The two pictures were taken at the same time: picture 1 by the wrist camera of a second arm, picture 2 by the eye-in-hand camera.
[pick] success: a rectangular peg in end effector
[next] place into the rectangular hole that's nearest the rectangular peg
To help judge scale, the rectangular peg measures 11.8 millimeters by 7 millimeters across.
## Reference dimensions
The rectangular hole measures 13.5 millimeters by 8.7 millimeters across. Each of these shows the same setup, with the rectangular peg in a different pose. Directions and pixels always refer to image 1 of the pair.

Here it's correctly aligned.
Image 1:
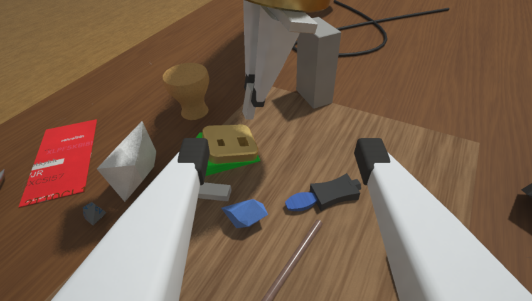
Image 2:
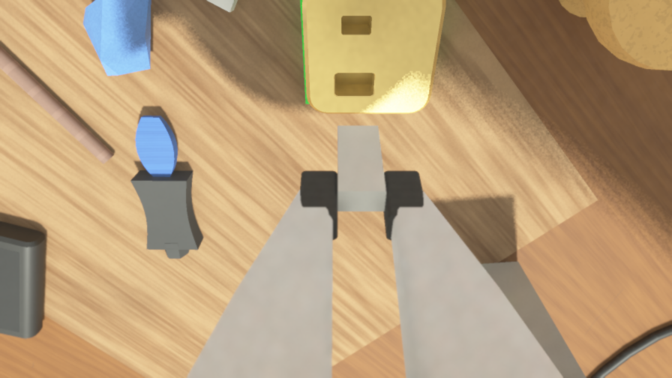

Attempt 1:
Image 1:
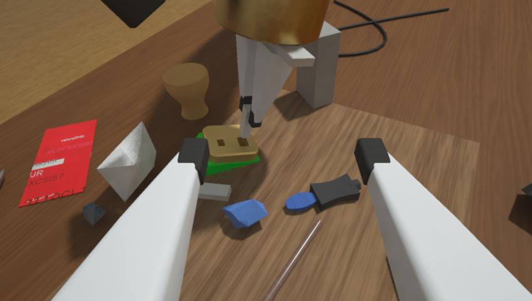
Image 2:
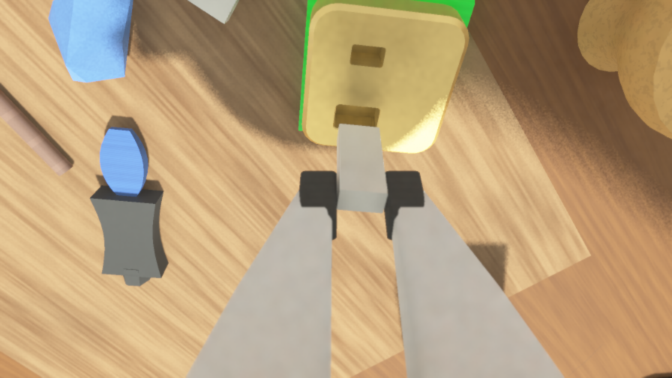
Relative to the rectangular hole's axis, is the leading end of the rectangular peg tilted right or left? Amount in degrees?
0°
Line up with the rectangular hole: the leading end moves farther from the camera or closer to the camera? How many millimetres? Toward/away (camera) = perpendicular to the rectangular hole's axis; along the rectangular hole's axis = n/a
0.0 mm
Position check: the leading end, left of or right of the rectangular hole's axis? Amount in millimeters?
Left, 0.1 mm
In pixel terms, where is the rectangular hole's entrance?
[243, 141]
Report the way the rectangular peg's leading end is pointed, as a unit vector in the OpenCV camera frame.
[-0.19, 0.75, 0.63]

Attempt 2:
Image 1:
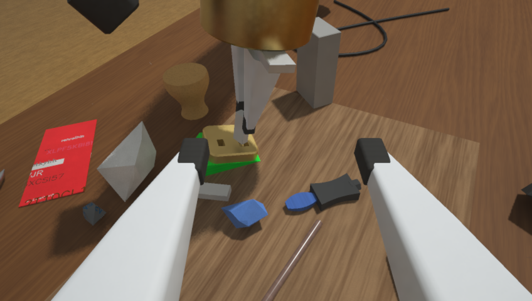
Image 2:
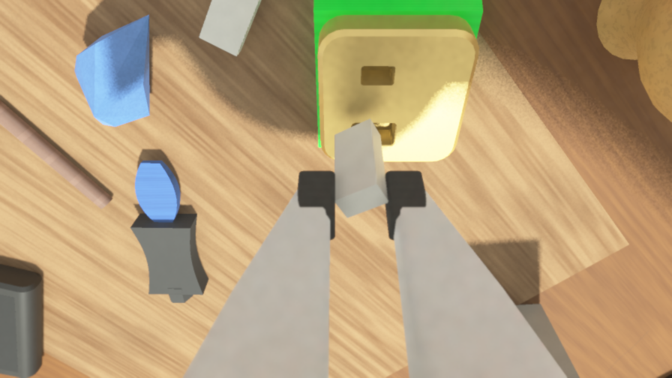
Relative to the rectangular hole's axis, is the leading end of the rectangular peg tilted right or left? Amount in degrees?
Right, 2°
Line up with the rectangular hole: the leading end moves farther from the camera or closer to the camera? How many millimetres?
Farther, 6.7 mm
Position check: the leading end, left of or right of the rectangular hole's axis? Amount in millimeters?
Left, 2.7 mm
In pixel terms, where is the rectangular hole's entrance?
[243, 141]
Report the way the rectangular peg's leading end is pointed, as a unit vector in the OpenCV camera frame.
[-0.15, 0.75, 0.64]

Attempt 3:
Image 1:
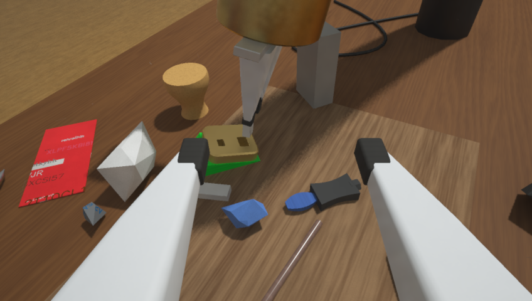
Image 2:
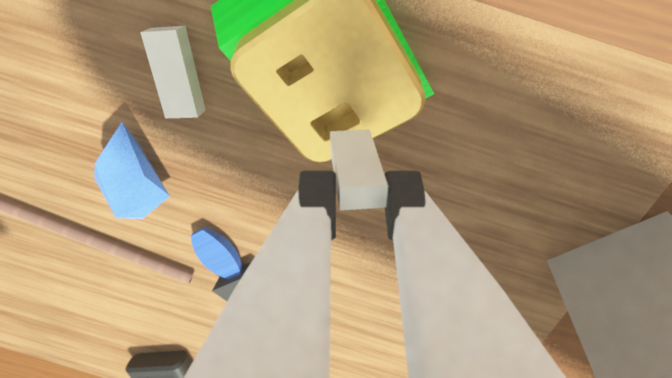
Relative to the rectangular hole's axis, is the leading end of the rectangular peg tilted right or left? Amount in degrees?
Right, 5°
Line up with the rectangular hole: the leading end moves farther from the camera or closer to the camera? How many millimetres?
Closer, 3.8 mm
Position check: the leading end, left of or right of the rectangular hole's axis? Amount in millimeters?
Right, 2.7 mm
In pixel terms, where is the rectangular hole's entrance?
[243, 141]
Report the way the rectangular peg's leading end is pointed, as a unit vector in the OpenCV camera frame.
[-0.11, 0.83, 0.54]
